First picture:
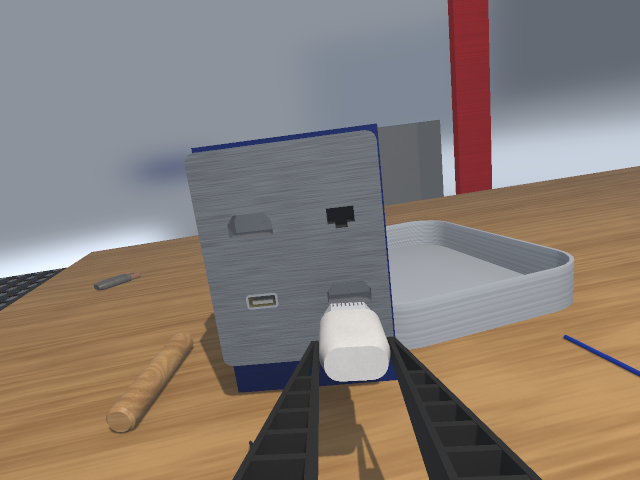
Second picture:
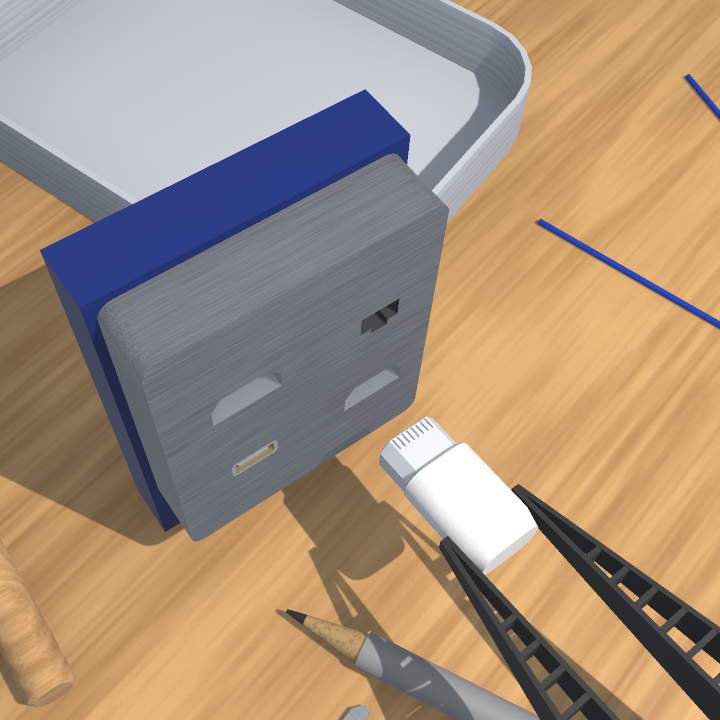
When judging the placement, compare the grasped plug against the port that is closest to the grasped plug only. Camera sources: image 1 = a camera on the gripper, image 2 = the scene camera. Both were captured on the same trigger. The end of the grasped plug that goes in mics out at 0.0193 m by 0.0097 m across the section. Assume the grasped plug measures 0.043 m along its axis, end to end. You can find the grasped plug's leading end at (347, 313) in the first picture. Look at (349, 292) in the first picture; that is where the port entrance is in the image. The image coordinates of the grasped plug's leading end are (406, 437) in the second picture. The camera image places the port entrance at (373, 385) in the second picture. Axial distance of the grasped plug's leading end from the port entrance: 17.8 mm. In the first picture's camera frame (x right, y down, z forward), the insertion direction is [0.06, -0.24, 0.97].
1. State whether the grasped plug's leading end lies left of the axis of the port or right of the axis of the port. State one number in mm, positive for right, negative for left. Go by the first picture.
-1.2
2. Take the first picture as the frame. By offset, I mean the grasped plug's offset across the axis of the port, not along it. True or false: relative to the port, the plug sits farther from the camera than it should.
True
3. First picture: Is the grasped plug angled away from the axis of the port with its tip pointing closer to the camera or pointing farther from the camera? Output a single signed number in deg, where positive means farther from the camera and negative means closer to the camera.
3
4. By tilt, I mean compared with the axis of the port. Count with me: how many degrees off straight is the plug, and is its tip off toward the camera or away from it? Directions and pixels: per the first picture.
3 degrees, away from the camera.
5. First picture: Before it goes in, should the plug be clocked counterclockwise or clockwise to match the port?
counterclockwise
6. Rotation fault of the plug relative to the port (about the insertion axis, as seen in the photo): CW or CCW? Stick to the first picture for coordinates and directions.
CW
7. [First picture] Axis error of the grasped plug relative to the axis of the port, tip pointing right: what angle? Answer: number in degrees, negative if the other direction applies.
-2
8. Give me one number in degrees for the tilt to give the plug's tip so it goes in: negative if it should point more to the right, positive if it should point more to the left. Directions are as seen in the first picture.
-2°
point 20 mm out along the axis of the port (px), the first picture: (350, 310)
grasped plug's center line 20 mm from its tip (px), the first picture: (351, 333)
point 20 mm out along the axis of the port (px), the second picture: (415, 436)
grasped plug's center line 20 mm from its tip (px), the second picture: (452, 487)
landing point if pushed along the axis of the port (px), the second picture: (368, 391)
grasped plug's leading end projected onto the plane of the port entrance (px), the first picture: (346, 297)
